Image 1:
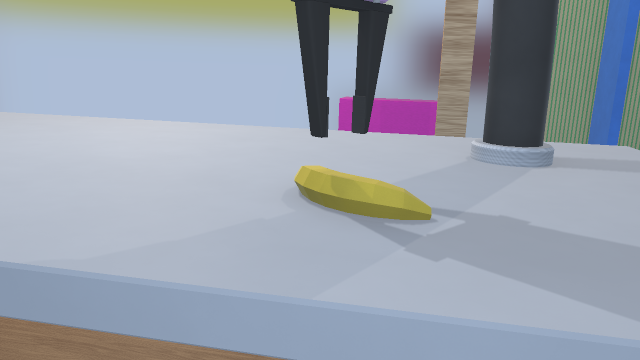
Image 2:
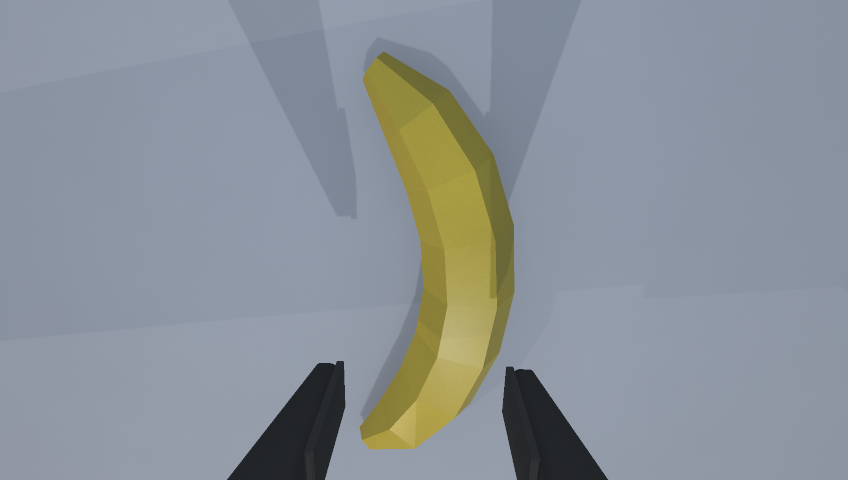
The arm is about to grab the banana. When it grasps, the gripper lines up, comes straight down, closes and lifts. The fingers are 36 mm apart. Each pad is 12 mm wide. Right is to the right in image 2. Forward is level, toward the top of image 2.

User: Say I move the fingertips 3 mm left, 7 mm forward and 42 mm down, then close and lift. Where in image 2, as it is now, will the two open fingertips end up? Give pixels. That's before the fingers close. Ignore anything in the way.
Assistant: (359, 283) and (475, 287)

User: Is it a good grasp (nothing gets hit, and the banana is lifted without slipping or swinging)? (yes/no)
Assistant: no
